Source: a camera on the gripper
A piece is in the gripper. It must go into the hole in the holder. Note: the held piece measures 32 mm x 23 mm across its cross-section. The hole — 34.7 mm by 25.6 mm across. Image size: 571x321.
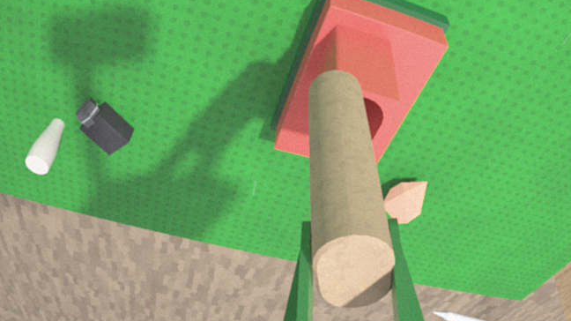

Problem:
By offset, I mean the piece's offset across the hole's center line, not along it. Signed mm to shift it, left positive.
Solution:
-8 mm

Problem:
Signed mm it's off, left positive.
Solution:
8 mm

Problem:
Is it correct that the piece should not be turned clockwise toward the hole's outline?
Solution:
No

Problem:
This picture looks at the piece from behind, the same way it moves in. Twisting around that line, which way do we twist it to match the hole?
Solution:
Clockwise.

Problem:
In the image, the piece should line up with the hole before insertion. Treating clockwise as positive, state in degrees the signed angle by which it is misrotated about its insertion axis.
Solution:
-23°

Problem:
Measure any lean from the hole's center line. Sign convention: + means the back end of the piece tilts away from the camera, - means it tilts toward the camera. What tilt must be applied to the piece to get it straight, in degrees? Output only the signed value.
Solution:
+8

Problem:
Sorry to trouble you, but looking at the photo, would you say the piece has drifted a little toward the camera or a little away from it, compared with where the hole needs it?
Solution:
toward

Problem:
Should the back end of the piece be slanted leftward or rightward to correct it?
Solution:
It should be slanted leftward.
